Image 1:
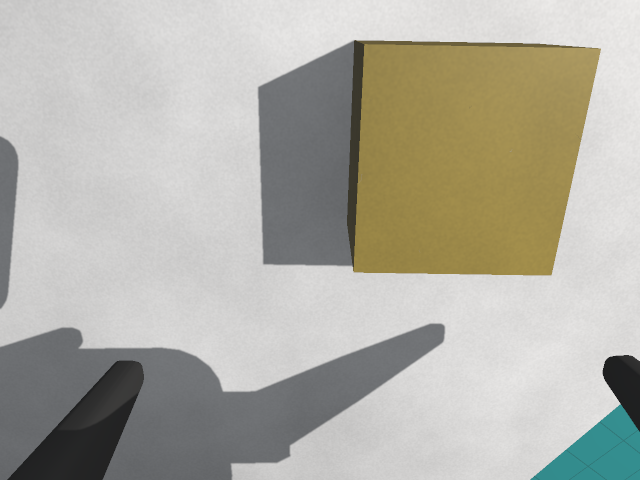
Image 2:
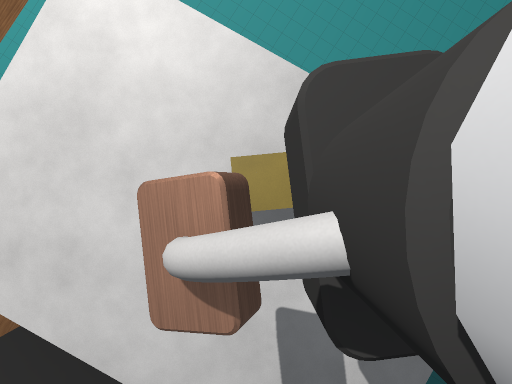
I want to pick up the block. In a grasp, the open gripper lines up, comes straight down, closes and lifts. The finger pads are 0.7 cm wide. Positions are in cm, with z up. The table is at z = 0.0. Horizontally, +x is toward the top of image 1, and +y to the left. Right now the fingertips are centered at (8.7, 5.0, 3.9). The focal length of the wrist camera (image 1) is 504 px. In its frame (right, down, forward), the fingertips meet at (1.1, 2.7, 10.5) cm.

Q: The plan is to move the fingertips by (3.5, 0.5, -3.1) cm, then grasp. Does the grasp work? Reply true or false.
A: true

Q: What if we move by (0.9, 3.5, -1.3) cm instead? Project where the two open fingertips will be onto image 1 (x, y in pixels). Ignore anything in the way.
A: (1, 301) and (428, 297)
